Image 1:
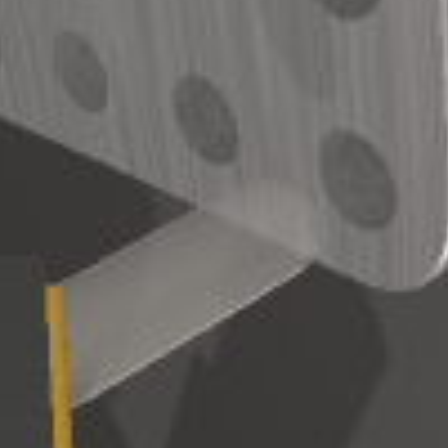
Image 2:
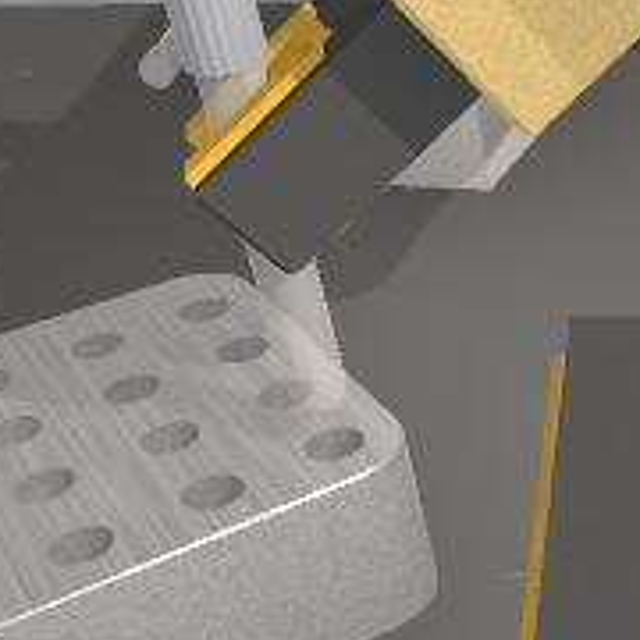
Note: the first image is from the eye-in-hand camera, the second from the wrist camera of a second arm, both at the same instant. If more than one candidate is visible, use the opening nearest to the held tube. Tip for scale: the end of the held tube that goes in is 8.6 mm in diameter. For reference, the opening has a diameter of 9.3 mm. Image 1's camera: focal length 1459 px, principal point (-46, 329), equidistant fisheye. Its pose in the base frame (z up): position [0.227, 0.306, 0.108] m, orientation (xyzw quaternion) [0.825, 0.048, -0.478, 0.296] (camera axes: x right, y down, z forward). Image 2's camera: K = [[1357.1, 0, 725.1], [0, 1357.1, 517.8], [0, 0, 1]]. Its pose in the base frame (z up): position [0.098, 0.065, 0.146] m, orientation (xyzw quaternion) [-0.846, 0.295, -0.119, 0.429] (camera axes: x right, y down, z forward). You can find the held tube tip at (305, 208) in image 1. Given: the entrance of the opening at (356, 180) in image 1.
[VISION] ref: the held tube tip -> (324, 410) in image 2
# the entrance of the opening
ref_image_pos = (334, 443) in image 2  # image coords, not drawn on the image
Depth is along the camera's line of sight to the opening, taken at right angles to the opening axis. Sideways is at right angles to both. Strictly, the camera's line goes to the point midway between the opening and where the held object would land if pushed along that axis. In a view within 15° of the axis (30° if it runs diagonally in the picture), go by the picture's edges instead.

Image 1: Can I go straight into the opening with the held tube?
Yes. It's lined up and straight, so push it straight in.
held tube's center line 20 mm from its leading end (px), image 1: (119, 315)
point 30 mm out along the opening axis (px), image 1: (80, 338)
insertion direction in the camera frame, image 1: [0.82, -0.44, 0.37]
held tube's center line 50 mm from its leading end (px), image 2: (234, 90)
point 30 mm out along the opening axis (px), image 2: (286, 269)
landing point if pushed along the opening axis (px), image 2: (333, 443)
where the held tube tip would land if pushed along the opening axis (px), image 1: (355, 179)
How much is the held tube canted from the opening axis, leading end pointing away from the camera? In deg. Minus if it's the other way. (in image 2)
1
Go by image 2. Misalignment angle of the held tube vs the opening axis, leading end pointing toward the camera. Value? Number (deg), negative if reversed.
-1
